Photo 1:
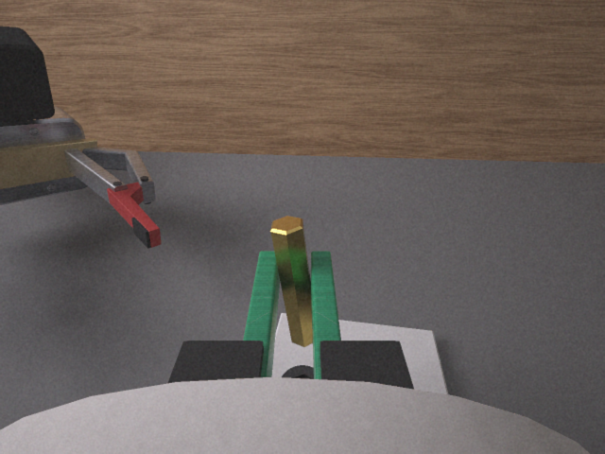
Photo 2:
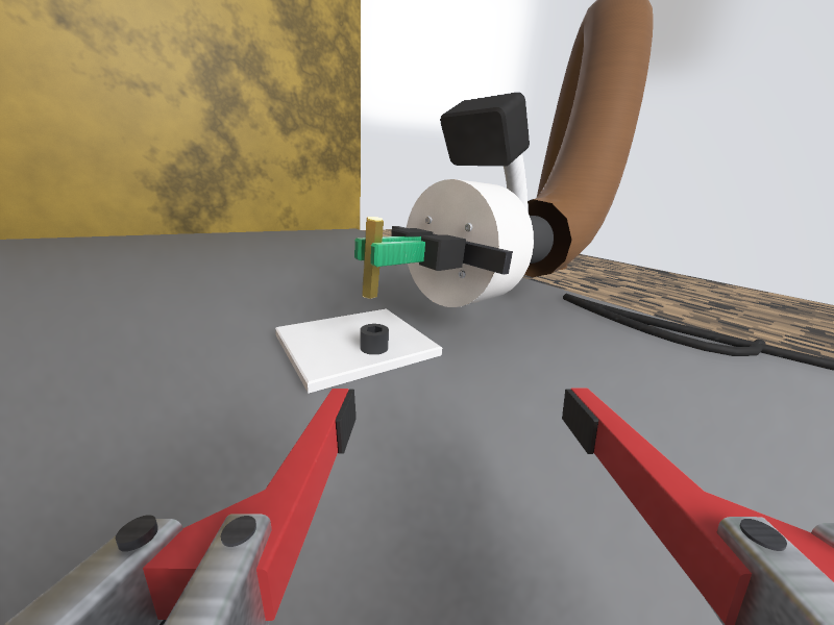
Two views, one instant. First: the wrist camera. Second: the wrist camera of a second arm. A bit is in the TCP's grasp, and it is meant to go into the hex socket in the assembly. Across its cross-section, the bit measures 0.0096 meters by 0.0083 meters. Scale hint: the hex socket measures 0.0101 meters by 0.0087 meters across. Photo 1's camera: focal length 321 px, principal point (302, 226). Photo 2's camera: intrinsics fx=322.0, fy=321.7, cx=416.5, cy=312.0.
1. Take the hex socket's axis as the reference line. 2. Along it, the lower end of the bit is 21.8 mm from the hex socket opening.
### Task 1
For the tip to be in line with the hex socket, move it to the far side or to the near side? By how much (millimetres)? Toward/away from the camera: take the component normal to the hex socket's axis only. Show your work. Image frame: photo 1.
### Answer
Photo 1: tip at (304, 336), hex socket at (302, 386)
Photo 2: tip at (369, 295), hex socket at (374, 329)
Let g be the gap along the axis, d the offset away from photo 1's camera, and s the offset to the right in photo 1
s ≈ 0.6 mm
In photo 1 it looks 14.7 mm out along the axis: 0.53 g + 0.85 d = 14.7
In photo 2 it looks 19.1 mm out along the axis: 0.91 g - 0.25 d + 0.35 s = 19.1
Solving: g = 21.8 mm, d = 3.7 mm
So: Near side, 3.7 mm
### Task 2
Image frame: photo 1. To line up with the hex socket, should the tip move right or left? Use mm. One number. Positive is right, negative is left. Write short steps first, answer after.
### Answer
Tip at (304, 336), hex socket at (302, 386)
Gap along the axis ≈ 21.8 mm
Pushed straight in, it lands at (304, 377)
Its miss has a component of 1.7 px right
Scale that way ≈ 2.78 px/mm
Offset = 1.7 / 2.78 = 0.6 mm
So: -0.6
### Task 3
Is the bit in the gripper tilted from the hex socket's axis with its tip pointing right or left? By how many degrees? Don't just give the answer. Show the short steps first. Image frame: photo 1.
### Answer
Tip at (304, 336)
30 mm back along its center line: (293, 263)
If it were straight, that would be at (305, 264)
The difference has a component of 12.4 px left
At about 3.56 px/mm, that's 12.4 / 3.56 = 3.5 mm
Its upper end leans asin(3.5 / 30) = 7° that way, so its tip points right
So: Right, 7°
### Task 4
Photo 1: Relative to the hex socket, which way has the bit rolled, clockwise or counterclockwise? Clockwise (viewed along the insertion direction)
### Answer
Counterclockwise
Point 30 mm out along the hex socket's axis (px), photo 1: (302, 328)
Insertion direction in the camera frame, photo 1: [0.00, 0.85, 0.52]
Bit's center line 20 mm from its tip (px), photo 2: (371, 262)
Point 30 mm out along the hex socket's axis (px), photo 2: (375, 281)
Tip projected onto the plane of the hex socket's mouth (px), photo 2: (369, 330)
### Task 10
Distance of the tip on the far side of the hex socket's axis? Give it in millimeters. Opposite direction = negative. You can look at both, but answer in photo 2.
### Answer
-1.5
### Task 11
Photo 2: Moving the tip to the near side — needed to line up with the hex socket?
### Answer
No
